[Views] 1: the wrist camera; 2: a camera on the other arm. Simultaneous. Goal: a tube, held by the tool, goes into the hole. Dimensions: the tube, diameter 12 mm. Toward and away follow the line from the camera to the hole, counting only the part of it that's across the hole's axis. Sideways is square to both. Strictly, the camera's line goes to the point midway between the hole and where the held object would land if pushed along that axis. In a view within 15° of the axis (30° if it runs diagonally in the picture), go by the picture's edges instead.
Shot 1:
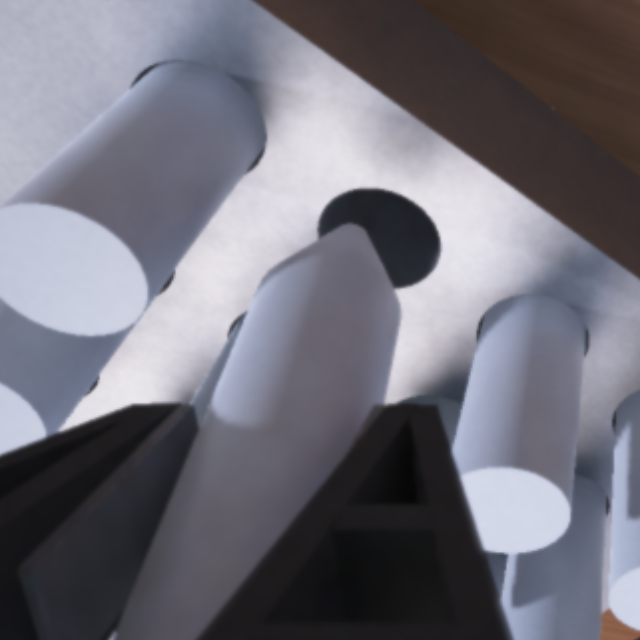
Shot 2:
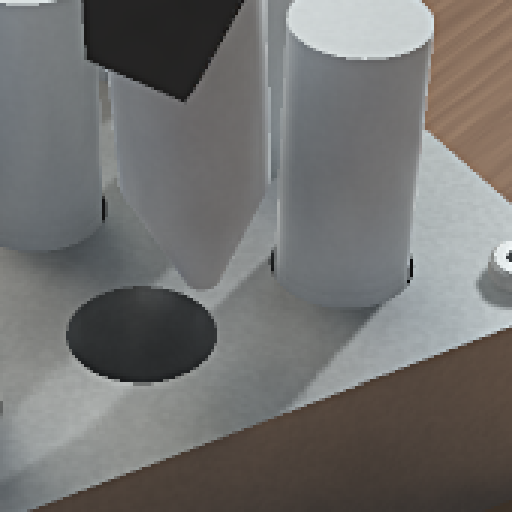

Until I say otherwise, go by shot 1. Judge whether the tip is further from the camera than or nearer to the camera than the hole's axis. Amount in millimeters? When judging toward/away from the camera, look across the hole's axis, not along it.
5 mm nearer

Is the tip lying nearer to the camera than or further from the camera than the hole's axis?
Nearer

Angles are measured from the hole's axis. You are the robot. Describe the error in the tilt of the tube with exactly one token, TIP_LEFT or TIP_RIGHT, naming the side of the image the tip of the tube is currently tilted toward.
TIP_LEFT

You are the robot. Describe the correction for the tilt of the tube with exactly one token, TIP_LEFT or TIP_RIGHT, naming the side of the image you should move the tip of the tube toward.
TIP_RIGHT

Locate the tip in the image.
[352, 236]

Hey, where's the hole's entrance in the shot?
[379, 240]

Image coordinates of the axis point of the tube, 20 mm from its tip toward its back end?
[307, 384]

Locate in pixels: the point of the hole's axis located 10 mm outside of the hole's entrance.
[355, 296]

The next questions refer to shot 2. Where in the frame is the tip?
[202, 278]

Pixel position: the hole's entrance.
[141, 333]

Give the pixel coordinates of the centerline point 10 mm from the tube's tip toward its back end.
[195, 183]

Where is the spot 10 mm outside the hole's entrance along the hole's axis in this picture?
[141, 240]

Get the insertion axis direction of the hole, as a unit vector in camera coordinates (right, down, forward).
[-0.02, 0.76, 0.65]

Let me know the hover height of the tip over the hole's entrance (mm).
8

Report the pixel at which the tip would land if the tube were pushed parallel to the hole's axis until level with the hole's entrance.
[201, 347]

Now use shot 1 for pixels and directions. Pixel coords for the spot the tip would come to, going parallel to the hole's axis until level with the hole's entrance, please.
[371, 196]
